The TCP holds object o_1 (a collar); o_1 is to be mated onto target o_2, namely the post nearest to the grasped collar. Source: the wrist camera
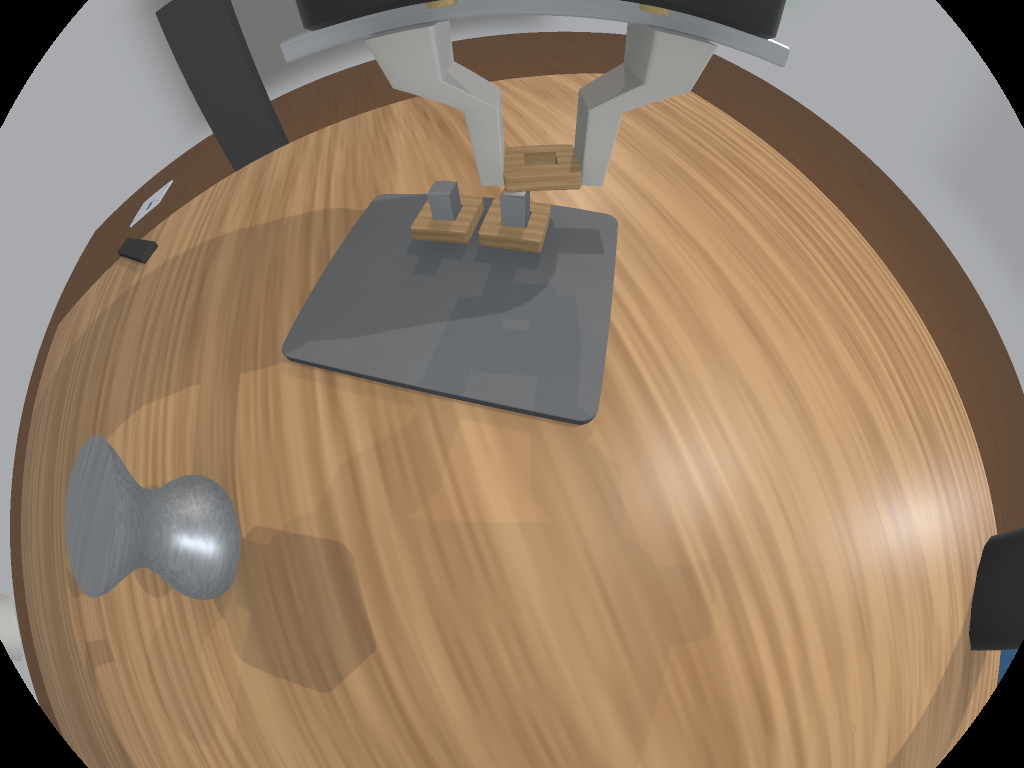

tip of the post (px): (515, 191)
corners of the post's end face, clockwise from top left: (507, 184), (527, 186), (523, 198), (501, 196)
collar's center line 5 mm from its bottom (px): (540, 158)
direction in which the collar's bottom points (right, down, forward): [0.10, 0.49, 0.87]
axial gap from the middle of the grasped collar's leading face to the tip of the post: 7.8 mm
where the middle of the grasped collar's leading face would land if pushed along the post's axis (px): (540, 196)
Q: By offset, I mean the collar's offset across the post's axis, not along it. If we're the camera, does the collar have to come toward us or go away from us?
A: away from us
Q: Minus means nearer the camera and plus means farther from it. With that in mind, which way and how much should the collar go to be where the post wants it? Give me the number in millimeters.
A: +2.7 mm
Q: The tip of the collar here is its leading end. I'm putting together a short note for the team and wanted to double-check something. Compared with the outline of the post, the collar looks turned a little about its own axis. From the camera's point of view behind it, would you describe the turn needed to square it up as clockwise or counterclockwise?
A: Clockwise
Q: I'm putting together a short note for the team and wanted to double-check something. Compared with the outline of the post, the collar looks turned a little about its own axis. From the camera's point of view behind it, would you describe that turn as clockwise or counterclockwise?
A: Counterclockwise
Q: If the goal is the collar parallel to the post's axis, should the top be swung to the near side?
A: yes
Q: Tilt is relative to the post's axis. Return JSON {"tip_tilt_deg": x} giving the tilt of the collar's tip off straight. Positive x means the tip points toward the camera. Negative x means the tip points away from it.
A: {"tip_tilt_deg": 5}
